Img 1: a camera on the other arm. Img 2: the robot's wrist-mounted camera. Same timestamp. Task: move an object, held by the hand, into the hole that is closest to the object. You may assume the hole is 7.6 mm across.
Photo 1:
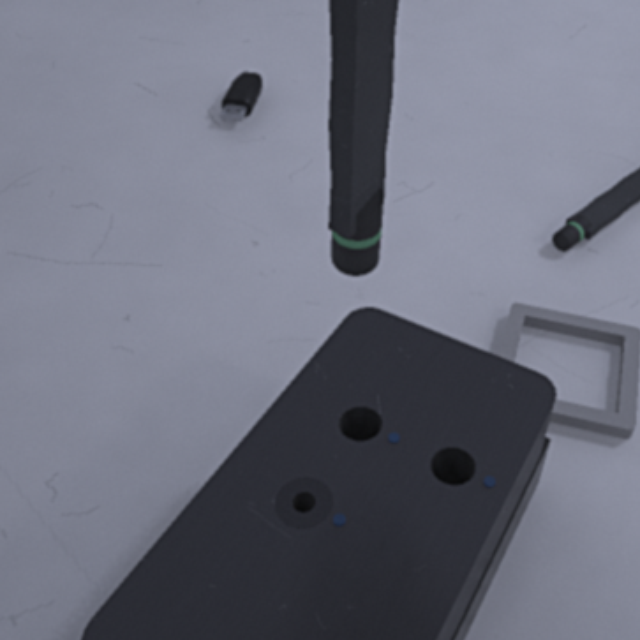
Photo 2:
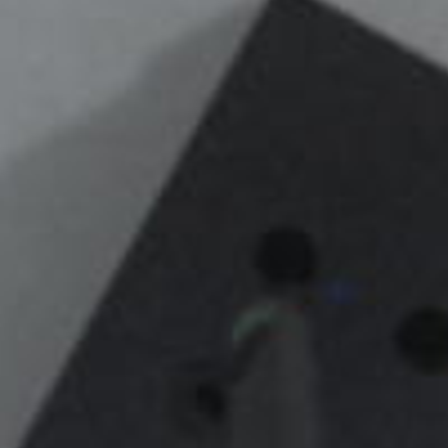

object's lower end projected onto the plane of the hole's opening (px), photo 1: (358, 432)
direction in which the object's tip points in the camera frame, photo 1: [-0.08, 0.63, 0.77]
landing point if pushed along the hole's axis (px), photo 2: (282, 279)

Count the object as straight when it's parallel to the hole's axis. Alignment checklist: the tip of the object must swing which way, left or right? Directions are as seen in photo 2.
right
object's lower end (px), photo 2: (269, 333)
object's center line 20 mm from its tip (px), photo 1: (360, 141)

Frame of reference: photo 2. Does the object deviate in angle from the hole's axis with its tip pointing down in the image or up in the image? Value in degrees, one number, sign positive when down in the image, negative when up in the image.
-6

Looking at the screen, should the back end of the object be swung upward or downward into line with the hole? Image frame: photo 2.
upward
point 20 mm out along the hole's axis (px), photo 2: (279, 284)

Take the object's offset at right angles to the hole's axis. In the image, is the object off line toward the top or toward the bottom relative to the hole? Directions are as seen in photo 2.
Toward the bottom

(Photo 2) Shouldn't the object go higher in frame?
Yes
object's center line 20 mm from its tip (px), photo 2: (270, 393)
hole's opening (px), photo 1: (360, 423)
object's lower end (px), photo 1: (355, 259)
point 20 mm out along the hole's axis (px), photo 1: (359, 346)
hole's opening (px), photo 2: (285, 260)

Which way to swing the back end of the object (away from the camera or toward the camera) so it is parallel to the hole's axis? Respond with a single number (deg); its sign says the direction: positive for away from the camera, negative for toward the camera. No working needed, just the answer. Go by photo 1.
+6

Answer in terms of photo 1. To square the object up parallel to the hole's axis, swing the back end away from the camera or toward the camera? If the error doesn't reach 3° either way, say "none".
away

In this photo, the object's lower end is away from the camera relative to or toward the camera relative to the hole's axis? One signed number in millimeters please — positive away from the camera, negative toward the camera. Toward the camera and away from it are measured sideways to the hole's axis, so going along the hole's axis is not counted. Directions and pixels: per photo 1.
-2

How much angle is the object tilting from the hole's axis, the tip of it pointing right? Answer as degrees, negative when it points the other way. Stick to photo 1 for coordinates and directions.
-2
